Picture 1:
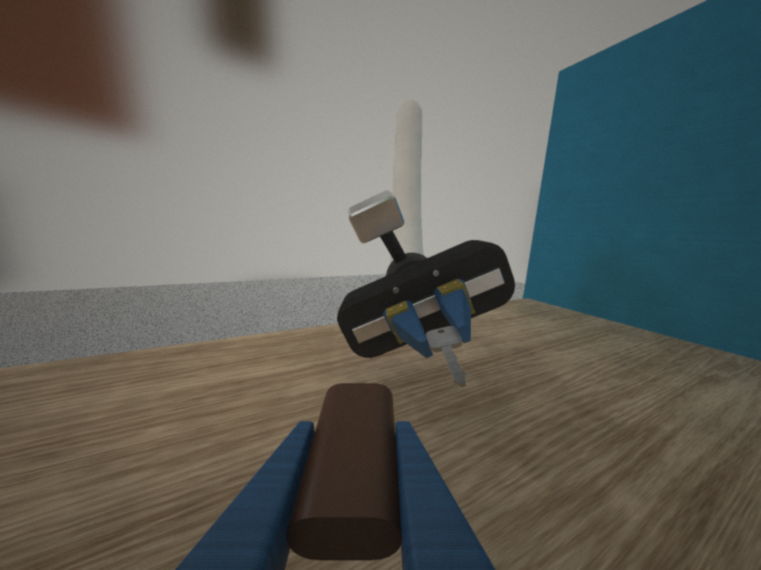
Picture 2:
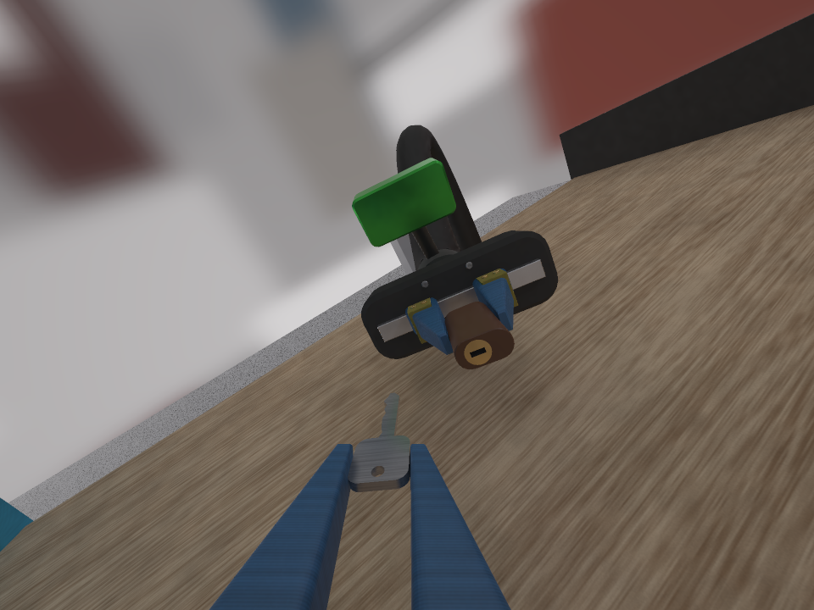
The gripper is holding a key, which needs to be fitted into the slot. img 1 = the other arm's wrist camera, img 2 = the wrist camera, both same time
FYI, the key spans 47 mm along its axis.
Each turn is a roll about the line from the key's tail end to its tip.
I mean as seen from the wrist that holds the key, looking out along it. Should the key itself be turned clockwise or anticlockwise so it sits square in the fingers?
clockwise

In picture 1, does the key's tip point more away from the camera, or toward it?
toward
